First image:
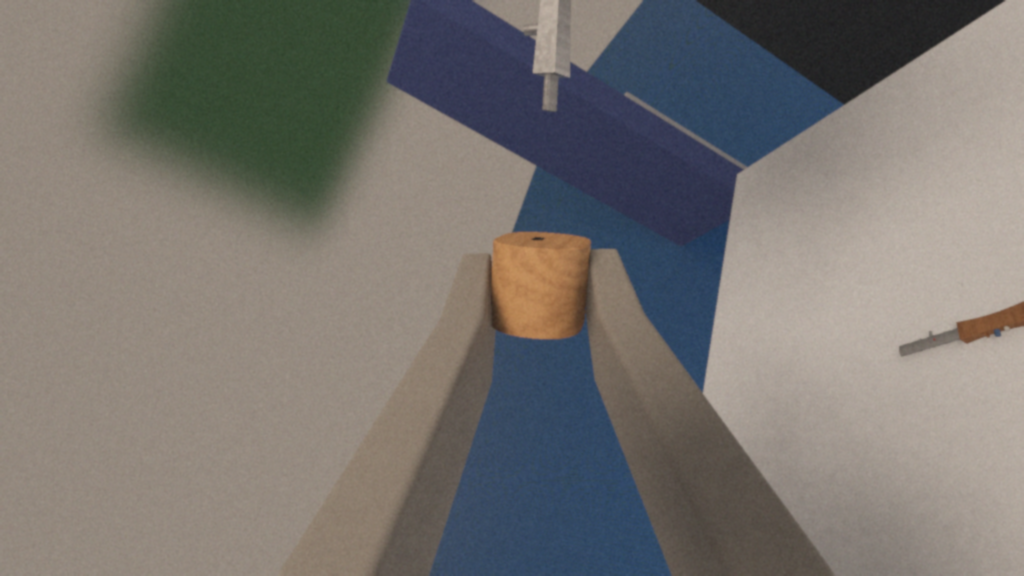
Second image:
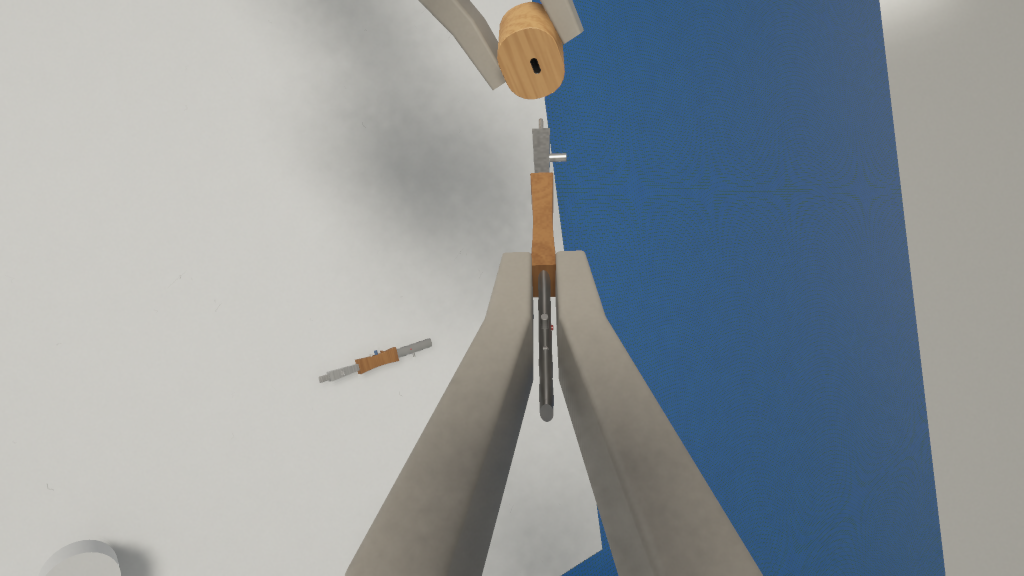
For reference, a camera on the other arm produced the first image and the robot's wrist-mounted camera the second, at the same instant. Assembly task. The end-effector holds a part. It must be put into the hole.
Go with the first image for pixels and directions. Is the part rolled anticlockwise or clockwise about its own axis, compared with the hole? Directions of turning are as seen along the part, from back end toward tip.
Clockwise

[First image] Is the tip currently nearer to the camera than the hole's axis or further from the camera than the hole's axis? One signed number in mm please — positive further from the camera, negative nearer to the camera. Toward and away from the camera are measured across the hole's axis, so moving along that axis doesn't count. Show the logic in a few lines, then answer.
The first image: tip at (549, 110), hole at (538, 238)
The second image: tip at (540, 124), hole at (535, 66)
Let g be the gap along the axis, d the offset away from the first image's camera, and s the offset to the right in the first image
s ≈ 0.7 mm
In the first image it looks 23.8 mm out along the axis: 0.99 g + 0.14 d = 23.8
In the second image it looks 14.2 mm out along the axis: 0.47 g + 0.77 d + 0.44 s = 14.2
Solving: g = 23.5 mm, d = 3.7 mm
Answer: 3.7

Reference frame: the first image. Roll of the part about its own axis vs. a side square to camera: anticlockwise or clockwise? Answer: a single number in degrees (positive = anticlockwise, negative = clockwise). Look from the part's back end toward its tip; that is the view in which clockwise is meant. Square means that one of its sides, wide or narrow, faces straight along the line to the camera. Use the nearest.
-28
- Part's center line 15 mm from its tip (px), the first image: (554, 23)
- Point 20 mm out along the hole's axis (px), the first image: (544, 129)
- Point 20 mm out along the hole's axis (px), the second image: (536, 105)
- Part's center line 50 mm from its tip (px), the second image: (543, 266)
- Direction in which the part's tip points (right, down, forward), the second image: [0.02, -0.77, 0.64]
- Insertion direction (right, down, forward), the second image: [0.02, -0.77, 0.64]
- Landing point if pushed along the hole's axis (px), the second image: (539, 77)
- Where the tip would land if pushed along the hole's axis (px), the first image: (542, 236)

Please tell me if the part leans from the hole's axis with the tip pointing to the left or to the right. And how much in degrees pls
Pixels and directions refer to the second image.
0°
